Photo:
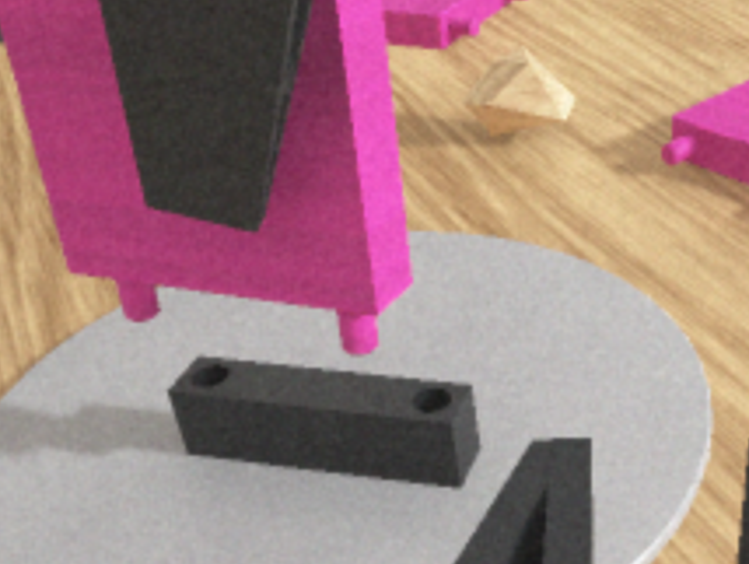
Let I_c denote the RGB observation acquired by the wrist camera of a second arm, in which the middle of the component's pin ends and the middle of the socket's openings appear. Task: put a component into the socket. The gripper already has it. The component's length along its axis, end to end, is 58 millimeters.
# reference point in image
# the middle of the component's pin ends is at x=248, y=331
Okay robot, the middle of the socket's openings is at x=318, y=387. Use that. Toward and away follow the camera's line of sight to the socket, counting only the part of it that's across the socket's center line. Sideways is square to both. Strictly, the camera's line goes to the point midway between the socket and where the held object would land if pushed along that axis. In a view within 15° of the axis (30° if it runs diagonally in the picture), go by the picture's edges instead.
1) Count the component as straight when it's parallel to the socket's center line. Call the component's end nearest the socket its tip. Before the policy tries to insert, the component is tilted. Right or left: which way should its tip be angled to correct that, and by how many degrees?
Right, 3 degrees
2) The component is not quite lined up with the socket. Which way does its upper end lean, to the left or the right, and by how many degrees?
To the right, 3°
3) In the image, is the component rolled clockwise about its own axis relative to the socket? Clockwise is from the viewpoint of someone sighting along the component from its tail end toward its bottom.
Yes
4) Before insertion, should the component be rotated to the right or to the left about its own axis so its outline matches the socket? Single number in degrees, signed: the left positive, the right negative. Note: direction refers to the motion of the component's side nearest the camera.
-5
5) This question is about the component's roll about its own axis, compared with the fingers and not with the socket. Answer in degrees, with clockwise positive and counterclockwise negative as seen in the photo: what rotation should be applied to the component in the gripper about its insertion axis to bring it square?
-17°
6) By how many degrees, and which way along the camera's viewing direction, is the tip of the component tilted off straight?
5° toward the camera
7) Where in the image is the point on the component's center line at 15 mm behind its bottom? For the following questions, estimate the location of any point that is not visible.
x=230, y=241
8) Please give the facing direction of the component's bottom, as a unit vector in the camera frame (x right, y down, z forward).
[0.01, 0.86, 0.50]
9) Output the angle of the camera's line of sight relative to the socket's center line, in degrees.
55 deg
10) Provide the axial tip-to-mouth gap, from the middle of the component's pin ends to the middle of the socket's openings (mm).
12.3 mm
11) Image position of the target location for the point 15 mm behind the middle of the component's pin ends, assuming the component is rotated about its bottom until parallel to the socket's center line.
x=225, y=246
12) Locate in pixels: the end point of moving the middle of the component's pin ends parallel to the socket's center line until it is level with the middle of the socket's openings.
x=266, y=396
